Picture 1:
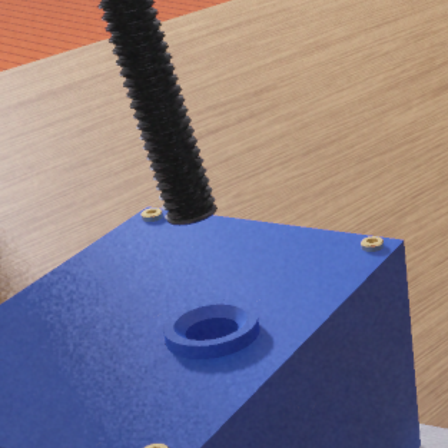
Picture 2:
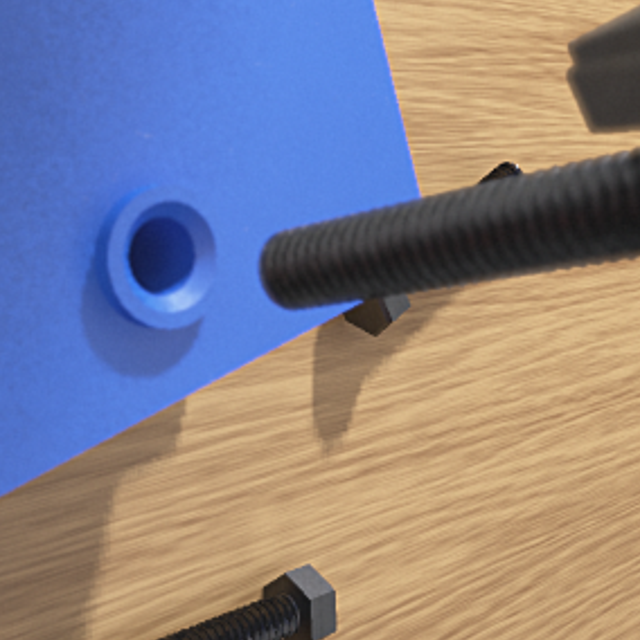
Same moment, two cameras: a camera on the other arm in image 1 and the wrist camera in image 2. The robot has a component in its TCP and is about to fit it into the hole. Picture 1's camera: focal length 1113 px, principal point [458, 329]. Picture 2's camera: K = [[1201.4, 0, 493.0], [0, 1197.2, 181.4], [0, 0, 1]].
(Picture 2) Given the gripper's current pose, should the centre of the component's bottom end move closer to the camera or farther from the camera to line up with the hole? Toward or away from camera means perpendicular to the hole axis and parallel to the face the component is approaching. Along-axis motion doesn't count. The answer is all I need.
farther

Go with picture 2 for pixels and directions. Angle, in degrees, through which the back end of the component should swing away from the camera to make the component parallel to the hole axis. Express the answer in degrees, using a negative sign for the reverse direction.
3.3

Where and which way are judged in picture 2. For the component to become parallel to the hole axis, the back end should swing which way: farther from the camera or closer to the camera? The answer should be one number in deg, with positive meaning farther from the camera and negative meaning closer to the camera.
3.3

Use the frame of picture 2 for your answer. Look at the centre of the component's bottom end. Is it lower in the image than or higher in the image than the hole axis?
lower

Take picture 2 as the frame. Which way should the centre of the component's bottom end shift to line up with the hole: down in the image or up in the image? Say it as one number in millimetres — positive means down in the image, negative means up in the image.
-2
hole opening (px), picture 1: [210, 321]
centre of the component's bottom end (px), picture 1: [192, 215]
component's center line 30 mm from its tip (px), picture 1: [144, 60]
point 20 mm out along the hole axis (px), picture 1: [193, 231]
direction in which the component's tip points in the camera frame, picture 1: [0.18, 0.87, 0.46]
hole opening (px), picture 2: [171, 256]
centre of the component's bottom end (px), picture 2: [289, 270]
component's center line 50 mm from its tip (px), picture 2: [633, 204]
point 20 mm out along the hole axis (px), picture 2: [272, 254]
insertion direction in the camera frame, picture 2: [-0.77, 0.05, 0.63]
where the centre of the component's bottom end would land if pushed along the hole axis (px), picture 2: [166, 270]
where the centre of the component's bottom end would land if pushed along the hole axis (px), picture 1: [213, 326]
